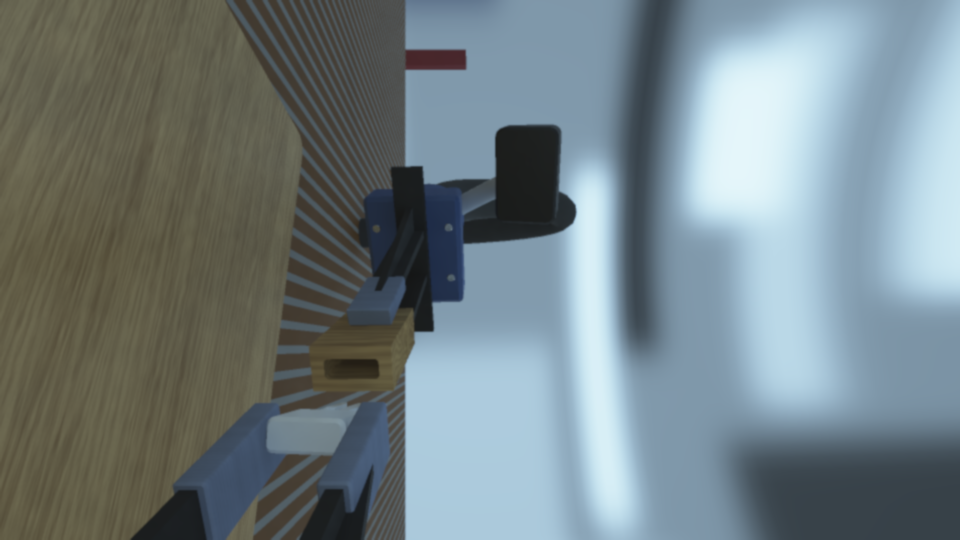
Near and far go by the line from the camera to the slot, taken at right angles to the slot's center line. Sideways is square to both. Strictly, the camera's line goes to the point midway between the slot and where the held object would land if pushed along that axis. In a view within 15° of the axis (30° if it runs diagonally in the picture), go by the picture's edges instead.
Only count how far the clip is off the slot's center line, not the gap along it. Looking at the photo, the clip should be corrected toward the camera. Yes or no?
Yes
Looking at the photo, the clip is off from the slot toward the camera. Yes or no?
No
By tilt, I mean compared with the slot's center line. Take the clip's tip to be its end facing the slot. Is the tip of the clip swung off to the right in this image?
Yes.
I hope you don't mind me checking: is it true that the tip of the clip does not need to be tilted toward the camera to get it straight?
No
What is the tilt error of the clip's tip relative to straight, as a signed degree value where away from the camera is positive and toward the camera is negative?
+15°
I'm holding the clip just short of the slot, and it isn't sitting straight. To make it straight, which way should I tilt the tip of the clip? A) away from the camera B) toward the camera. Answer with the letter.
B
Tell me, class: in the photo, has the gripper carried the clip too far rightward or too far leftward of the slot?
It has carried it too far rightward.
